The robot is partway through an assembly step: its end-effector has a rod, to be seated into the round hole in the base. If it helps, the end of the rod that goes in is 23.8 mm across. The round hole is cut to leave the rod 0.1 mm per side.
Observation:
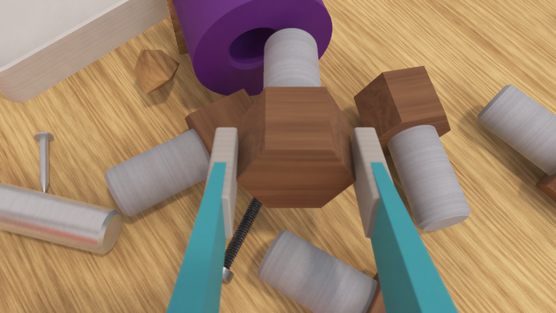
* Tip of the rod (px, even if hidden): (290, 47)
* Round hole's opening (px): (255, 49)
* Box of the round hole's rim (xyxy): [230, 30, 279, 66]
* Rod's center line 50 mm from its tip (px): (294, 131)
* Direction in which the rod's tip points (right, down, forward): [0.00, -0.79, 0.61]
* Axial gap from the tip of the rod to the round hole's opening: 8 mm
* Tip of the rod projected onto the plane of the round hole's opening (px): (285, 35)
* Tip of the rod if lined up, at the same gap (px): (260, 62)
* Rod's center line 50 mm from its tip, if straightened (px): (331, 141)

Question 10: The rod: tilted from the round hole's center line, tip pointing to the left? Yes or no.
No

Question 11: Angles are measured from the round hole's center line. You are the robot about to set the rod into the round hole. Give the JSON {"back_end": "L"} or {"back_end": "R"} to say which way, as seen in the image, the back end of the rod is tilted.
{"back_end": "L"}

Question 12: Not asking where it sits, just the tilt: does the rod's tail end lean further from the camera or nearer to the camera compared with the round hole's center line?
Nearer
